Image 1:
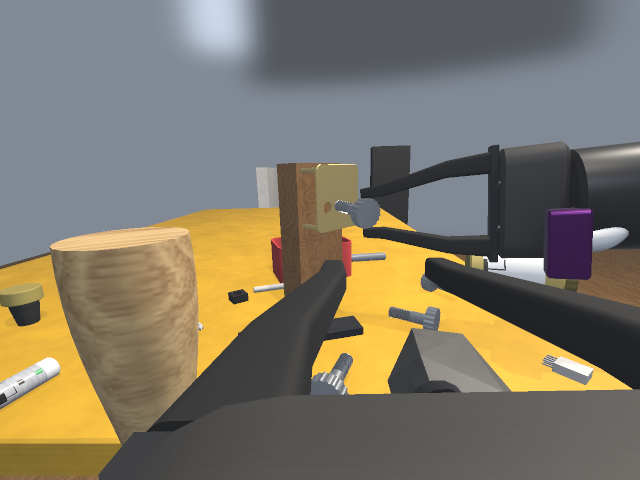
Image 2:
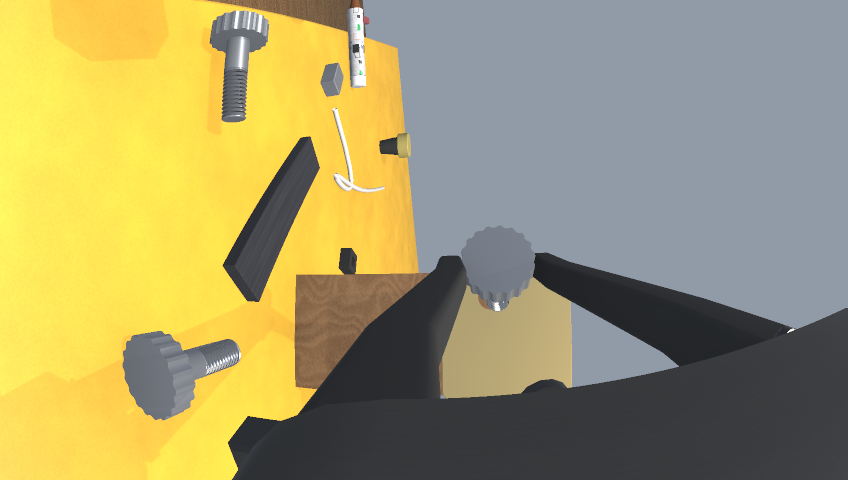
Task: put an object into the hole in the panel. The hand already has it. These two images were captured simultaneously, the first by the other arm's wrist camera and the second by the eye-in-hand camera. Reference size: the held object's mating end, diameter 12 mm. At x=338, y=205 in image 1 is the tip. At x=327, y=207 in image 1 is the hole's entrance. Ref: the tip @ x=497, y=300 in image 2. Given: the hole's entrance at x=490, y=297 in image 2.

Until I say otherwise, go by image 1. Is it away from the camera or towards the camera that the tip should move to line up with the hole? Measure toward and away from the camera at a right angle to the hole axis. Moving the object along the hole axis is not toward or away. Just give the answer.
Towards
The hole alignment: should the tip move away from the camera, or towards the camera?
Towards
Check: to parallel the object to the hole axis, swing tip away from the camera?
No
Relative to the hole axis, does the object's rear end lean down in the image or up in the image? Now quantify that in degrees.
Down, 7.3°
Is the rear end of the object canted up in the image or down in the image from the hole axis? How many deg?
Down, 7.3°
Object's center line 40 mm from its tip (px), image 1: x=362, y=212
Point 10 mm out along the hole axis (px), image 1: x=334, y=208
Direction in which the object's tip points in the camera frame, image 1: [-0.52, -0.27, 0.81]
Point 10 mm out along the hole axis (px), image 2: x=491, y=296
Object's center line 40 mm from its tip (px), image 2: x=497, y=268
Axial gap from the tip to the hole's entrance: 13.5 mm
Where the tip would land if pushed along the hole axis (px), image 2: x=495, y=302
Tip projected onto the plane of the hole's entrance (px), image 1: x=329, y=205
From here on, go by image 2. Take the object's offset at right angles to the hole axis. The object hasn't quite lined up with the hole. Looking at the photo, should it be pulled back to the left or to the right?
It should be pulled back to the left.
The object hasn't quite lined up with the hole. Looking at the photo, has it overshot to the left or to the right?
It has overshot to the right.
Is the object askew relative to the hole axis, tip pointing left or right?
Right
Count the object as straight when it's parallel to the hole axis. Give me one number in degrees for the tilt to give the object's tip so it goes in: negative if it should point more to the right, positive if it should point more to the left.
+5.3°
